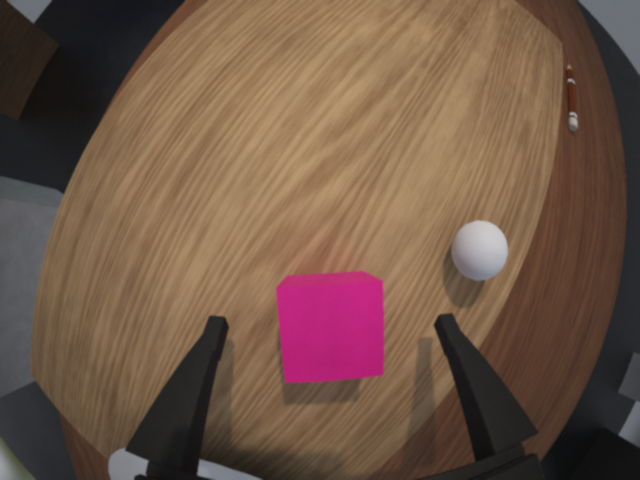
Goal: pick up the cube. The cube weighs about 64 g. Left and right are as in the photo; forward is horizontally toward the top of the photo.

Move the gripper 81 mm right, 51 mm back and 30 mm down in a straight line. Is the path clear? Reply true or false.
false
